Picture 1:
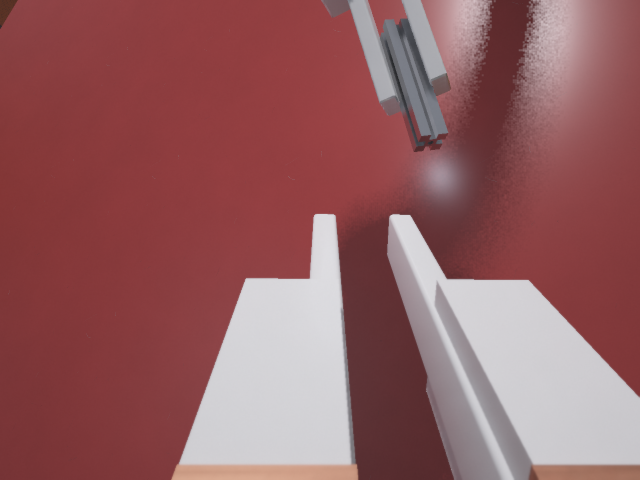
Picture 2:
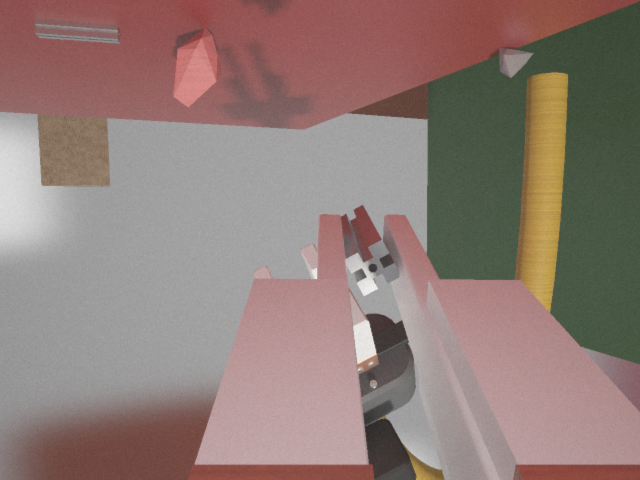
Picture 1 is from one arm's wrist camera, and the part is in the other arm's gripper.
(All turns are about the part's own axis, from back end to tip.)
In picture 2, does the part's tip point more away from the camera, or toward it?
Away
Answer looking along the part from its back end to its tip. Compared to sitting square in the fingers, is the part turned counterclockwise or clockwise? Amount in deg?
Counterclockwise, 29 degrees
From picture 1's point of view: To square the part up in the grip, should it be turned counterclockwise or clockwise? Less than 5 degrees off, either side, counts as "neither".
Counterclockwise
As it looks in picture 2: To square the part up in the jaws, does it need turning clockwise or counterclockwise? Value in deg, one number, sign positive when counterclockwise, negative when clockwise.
-29
